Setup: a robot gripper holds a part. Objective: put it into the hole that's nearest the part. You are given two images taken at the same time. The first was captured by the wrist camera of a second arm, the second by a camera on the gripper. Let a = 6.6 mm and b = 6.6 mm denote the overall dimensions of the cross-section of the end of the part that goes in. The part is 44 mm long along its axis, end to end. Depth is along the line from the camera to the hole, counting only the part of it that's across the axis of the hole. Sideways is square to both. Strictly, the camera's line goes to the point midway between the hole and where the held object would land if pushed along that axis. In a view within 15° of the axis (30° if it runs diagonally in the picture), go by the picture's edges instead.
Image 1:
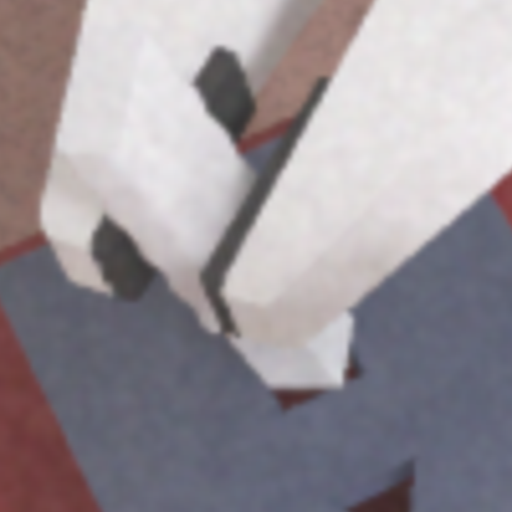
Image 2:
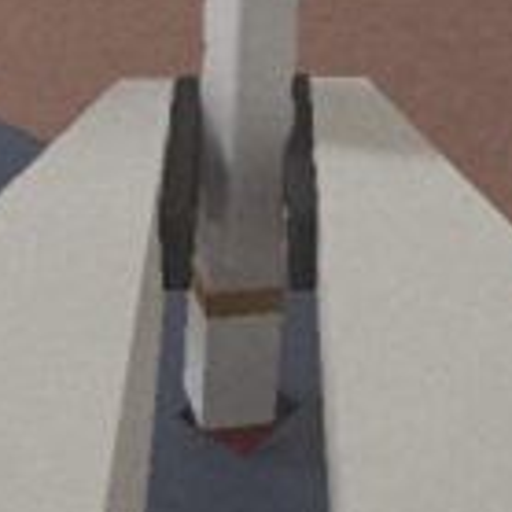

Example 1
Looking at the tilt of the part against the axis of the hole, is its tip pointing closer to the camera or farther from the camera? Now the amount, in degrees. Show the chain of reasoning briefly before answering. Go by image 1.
Tip at x=312, y=354
30 mm back along its center line: x=179, y=186
If it were straight, that would be at x=232, y=146
The difference has a component of 17.2 px closer to the camera
At about 10.26 px/mm, that's 17.2 / 10.26 = 1.7 mm
Its top leans asin(1.7 / 30) = 3° that way, so its tip points farther from the camera
=> 3° farther
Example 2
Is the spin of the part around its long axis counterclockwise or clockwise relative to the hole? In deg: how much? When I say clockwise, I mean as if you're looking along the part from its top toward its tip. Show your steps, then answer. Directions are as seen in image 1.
Across its tip, its midline runs from x=277, y=354 to x=348, y=355
Matched to the hole, that would run from x=280, y=374 to x=345, y=335
So it's rolled about 36° clockwise
=> 36° clockwise
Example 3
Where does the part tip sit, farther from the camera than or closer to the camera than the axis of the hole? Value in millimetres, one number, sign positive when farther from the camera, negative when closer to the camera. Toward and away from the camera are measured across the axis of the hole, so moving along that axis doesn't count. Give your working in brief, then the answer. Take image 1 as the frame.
Image 1: tip at x=312, y=354, hole at x=304, y=359
Image 2: tip at x=228, y=405, hole at x=239, y=410
Let g be the gap along the axis, d the offset away from image 1's camera, and s the offset to the right in image 1
s ≈ 0.9 mm
In image 1 it looks 0.1 mm out along the axis: 0.57 g + 0.82 d = 0.1
In image 2 it looks 0.5 mm out along the axis: 0.73 g - 0.5 d - 0.46 s = 0.5
Solving: g = 0.9 mm, d = -0.5 mm
=> -0.5
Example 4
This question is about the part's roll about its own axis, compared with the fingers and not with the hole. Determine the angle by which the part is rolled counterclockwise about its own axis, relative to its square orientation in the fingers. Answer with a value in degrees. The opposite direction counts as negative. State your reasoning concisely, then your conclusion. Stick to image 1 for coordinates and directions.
Across its tip, its midline runs from x=277, y=354 to x=348, y=355
Square in the fingers, that would run from x=280, y=345 to x=345, y=364
So it's rolled about 16° counterclockwise
=> +16
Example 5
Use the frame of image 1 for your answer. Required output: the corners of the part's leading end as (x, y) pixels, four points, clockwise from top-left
x=284, y=320, x=354, y=321, x=342, y=389, x=271, y=388
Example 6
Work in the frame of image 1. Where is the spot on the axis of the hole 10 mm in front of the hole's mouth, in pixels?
x=279, y=296
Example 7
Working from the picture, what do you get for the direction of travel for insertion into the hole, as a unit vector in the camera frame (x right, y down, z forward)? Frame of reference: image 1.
[0.05, 0.49, 0.87]
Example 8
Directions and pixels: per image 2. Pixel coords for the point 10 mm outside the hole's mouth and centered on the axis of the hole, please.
x=235, y=320
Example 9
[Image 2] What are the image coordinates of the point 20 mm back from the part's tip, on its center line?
x=239, y=199
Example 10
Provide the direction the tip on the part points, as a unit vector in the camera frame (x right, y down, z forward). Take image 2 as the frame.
[-0.06, 0.96, 0.28]
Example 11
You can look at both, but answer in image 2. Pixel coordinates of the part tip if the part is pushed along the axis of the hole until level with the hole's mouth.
x=228, y=412
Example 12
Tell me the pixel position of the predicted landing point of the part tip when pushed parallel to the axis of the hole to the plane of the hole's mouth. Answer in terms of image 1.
x=315, y=360
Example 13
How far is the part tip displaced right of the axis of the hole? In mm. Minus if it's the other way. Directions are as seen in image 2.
-0.9
